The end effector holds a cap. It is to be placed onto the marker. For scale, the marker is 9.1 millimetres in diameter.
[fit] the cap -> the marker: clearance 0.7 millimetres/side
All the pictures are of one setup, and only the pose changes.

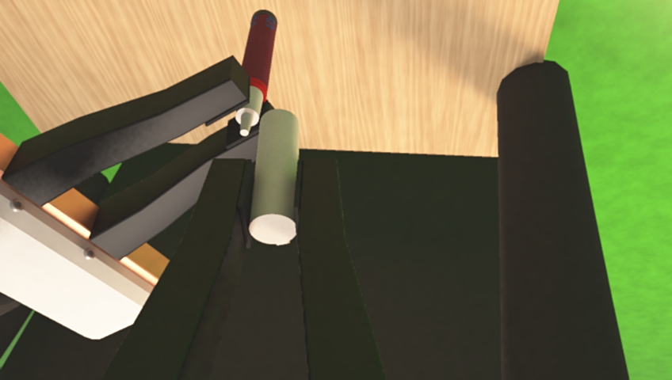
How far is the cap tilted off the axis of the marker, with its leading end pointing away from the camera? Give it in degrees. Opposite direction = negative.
-1
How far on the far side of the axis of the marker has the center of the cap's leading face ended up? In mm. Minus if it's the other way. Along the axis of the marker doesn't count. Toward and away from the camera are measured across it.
-7.9

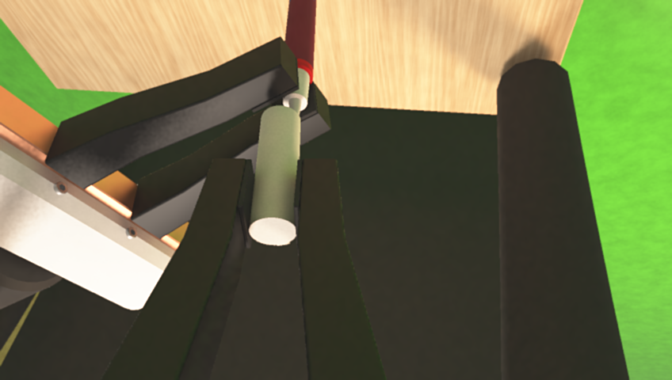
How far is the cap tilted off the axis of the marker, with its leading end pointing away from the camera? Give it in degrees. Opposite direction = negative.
2

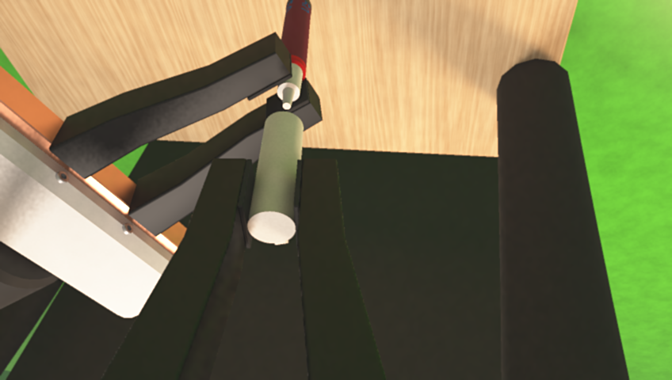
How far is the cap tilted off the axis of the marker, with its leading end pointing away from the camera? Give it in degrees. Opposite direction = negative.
0
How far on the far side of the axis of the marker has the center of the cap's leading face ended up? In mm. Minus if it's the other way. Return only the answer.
0.0

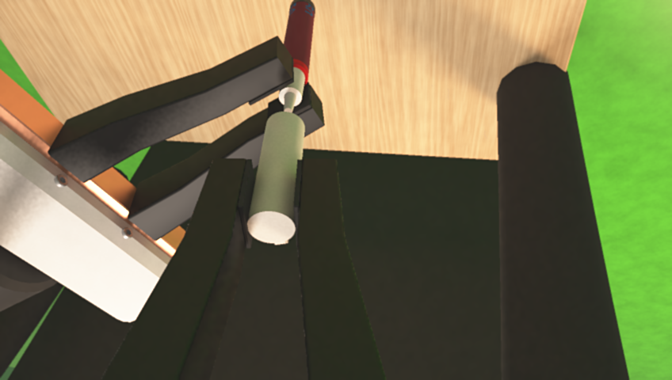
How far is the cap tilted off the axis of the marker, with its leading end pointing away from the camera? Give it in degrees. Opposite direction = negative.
0
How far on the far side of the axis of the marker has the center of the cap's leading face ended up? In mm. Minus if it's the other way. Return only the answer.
0.5

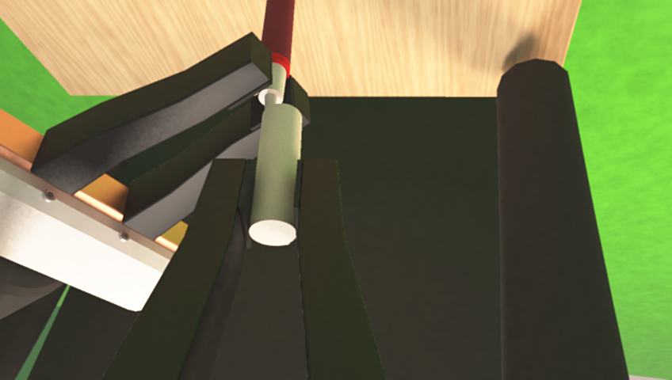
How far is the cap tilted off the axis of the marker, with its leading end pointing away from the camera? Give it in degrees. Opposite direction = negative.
0

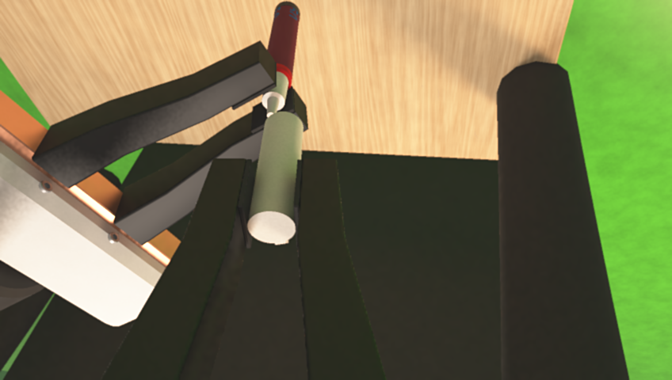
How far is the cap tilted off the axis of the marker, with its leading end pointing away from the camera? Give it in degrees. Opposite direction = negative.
0
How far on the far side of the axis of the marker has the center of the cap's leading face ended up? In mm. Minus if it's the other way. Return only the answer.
-2.4

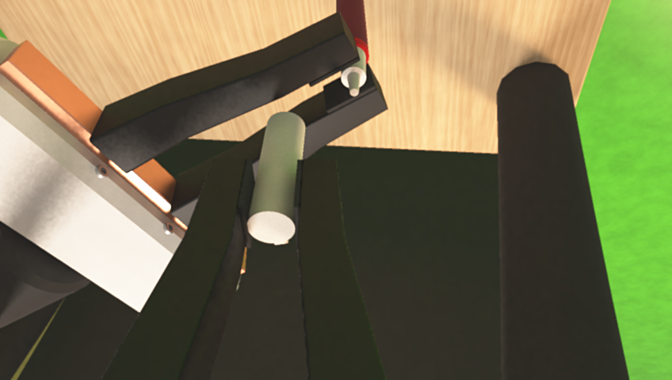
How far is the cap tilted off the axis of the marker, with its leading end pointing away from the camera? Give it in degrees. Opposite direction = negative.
0
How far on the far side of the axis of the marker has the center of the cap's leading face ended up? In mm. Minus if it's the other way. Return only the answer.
14.0

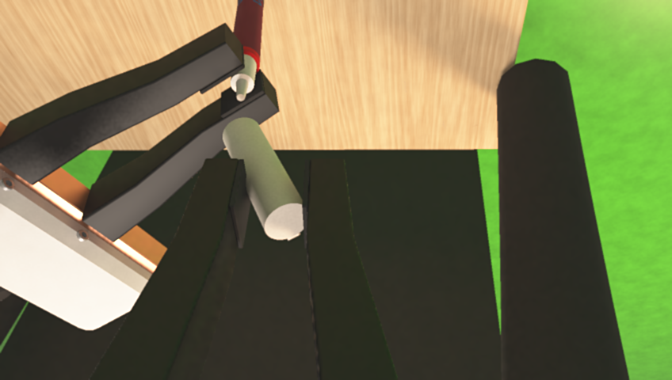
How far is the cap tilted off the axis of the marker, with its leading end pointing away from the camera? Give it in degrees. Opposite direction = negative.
6
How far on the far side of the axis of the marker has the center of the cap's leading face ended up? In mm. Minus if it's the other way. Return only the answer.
5.8
